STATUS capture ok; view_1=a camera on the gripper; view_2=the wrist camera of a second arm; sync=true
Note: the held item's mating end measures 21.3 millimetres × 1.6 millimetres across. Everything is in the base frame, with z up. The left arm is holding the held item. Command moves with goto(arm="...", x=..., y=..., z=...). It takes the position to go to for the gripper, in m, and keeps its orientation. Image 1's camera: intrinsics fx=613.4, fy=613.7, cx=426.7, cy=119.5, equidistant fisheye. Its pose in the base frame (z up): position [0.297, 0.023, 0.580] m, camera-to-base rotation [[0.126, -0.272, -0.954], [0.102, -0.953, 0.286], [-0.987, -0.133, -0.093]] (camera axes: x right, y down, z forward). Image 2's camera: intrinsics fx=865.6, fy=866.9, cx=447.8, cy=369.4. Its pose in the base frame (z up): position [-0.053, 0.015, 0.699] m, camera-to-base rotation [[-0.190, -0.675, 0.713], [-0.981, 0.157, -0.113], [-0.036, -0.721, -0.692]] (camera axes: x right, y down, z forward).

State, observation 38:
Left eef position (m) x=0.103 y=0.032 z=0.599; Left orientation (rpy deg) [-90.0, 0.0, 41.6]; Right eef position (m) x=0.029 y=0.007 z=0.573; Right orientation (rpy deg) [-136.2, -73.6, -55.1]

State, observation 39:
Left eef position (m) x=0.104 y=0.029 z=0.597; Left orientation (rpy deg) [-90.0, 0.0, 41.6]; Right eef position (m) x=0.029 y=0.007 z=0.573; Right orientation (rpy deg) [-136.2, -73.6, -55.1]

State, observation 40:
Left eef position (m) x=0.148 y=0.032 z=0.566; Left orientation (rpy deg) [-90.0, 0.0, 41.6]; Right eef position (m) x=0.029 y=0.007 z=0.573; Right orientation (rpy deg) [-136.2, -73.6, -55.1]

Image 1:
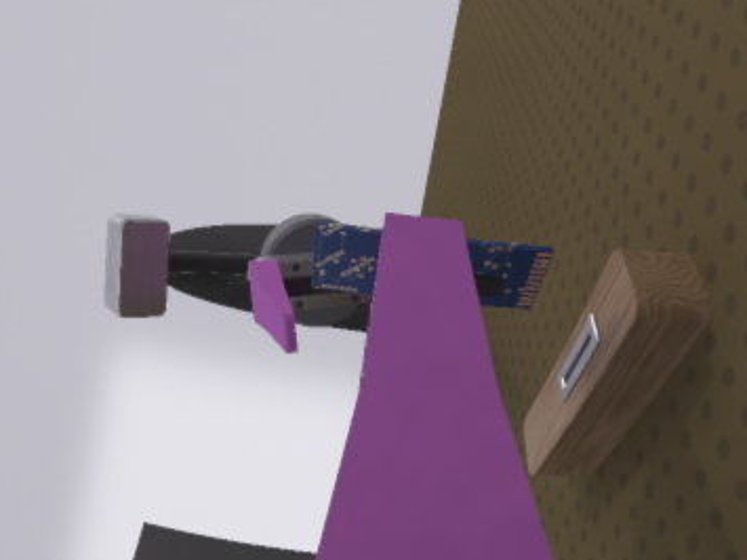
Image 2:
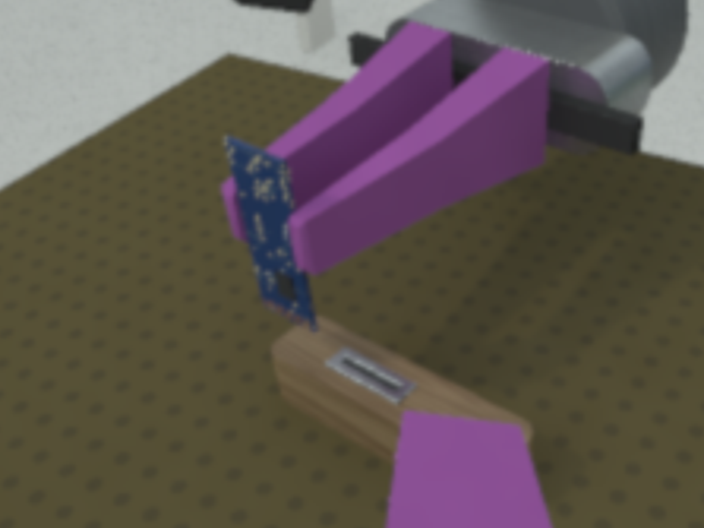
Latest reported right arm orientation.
[-136.2, -73.6, -55.1]
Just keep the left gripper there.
goto(arm="left", x=0.148, y=0.032, z=0.566)
